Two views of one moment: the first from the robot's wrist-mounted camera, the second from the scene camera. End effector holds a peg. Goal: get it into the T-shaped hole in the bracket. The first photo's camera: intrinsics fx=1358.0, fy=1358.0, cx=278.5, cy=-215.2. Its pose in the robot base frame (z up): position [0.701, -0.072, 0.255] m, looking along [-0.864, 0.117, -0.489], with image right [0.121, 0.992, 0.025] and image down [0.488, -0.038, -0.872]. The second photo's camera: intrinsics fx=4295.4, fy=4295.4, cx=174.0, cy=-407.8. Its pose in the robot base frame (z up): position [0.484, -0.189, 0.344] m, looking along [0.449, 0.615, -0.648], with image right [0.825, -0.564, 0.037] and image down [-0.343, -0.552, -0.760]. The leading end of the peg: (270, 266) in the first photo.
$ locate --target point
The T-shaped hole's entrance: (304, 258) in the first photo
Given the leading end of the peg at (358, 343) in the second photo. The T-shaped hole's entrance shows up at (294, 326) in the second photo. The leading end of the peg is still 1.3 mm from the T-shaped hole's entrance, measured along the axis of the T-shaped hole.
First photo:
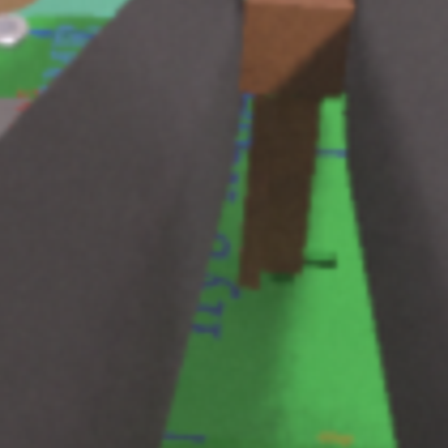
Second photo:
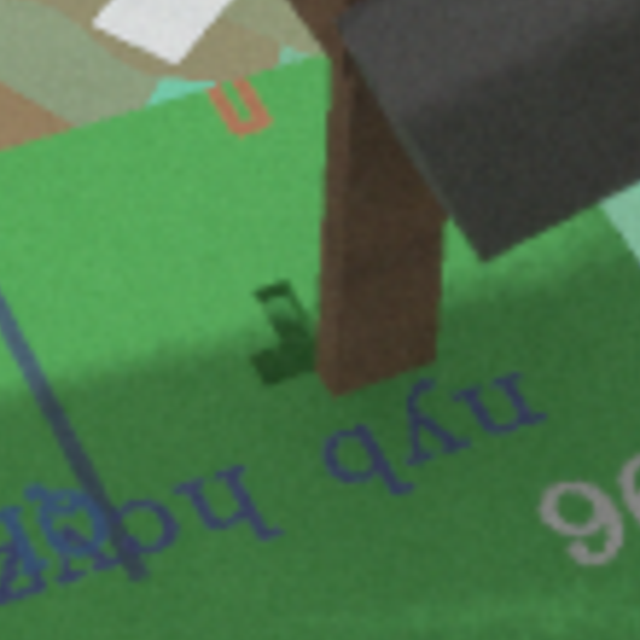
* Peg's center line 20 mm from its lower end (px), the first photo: (284, 131)
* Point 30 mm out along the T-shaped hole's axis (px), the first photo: (314, 51)
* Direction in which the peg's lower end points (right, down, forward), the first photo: [-0.07, 0.87, 0.49]
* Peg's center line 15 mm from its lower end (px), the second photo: (368, 173)
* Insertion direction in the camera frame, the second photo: [-0.04, 0.76, 0.65]
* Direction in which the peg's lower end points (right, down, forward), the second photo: [-0.02, 0.79, 0.61]
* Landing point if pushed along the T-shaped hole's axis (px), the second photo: (356, 357)
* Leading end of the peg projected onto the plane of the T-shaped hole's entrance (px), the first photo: (270, 274)
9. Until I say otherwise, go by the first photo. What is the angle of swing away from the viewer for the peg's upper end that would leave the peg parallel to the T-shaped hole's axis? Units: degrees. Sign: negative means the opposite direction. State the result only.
0
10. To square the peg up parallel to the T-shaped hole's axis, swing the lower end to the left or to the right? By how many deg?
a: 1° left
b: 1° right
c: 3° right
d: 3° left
c
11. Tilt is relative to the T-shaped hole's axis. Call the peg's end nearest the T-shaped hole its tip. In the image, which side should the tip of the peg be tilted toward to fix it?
Right
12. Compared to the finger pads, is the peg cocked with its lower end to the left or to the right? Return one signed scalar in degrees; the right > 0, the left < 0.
-3
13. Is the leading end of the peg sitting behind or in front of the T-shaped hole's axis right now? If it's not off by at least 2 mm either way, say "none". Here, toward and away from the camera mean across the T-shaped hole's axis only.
In front
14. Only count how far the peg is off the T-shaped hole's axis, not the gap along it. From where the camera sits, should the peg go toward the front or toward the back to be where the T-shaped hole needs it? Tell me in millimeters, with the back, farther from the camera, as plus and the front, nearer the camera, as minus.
+2.5 mm
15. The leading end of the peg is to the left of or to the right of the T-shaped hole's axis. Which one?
Left
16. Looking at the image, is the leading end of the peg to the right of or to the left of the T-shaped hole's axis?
Left
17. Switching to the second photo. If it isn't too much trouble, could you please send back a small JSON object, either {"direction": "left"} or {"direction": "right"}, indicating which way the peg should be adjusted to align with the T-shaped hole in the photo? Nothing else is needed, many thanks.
{"direction": "left"}
